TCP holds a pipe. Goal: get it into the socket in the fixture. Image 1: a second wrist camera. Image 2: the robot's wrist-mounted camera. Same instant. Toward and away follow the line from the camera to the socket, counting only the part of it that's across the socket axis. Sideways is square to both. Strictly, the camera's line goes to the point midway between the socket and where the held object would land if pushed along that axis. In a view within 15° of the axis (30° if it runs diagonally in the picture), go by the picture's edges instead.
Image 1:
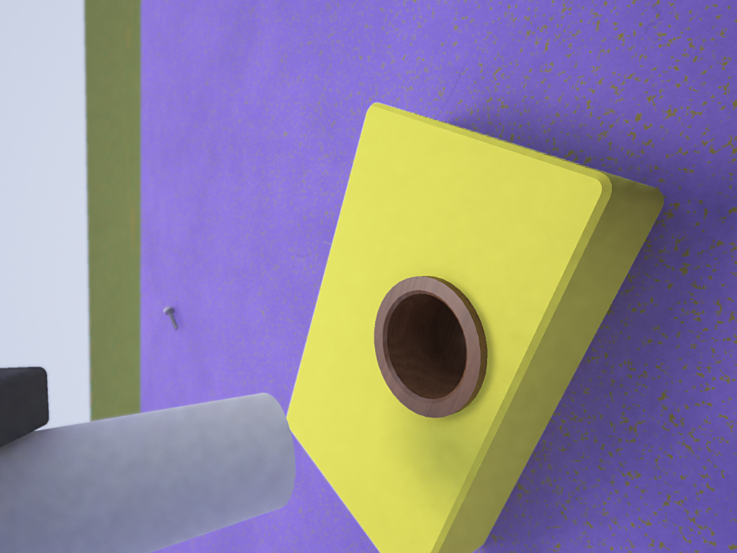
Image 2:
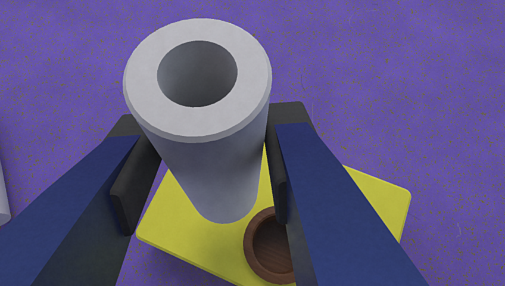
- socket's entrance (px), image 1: (420, 346)
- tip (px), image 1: (268, 449)
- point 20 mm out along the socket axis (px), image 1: (356, 359)
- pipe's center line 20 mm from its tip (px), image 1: (175, 472)
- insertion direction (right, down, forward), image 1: [0.75, -0.04, 0.66]
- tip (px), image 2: (224, 190)
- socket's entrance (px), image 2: (280, 243)
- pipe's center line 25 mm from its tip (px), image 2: (219, 168)
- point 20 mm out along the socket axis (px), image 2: (284, 240)
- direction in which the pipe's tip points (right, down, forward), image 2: [-0.01, 0.40, 0.92]
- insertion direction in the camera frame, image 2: [0.02, 0.34, 0.94]
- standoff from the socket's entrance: 30.7 mm
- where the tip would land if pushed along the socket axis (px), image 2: (231, 203)
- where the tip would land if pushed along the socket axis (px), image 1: (370, 416)
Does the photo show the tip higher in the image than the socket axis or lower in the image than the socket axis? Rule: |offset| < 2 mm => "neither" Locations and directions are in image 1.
lower
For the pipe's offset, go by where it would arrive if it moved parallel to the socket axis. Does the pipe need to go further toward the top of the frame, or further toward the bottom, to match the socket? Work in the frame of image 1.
Further toward the top
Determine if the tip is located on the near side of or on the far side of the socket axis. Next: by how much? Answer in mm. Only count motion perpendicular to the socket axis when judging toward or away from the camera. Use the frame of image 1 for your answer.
25.1 mm to the far side
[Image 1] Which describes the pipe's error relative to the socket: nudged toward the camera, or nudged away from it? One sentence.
It's nudged away from the camera.
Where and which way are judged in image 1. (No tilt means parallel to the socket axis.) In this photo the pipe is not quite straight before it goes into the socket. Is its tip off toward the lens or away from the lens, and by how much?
Toward the lens, 2°
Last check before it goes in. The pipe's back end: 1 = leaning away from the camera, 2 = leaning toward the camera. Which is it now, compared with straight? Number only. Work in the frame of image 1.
1
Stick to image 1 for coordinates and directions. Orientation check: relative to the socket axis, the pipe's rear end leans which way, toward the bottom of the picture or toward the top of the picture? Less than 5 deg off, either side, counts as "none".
none
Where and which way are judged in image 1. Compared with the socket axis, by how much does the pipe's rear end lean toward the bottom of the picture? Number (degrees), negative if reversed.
-3
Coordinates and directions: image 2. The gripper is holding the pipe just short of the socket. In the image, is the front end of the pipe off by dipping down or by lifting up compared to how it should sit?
down
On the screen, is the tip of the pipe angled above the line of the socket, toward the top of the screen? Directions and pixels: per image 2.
No
